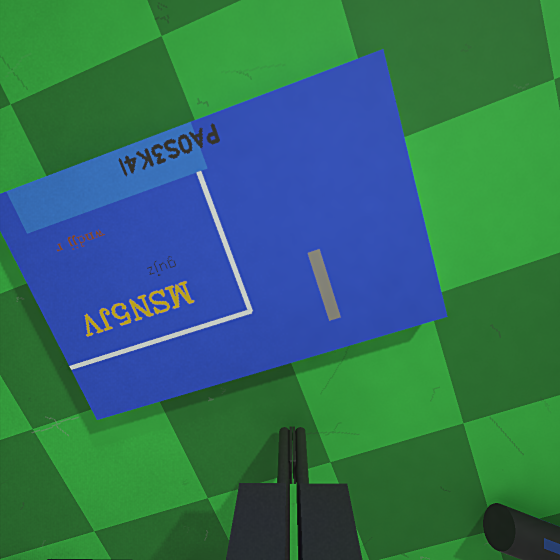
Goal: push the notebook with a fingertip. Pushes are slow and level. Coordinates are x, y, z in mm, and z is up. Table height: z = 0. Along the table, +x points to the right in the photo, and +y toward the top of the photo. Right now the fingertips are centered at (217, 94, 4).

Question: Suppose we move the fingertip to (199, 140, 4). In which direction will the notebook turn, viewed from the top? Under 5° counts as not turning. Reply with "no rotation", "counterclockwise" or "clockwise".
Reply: no rotation

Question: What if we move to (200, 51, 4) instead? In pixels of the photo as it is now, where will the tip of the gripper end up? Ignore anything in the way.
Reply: (247, 526)

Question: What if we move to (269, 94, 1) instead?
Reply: (425, 433)

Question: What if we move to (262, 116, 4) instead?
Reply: (414, 384)
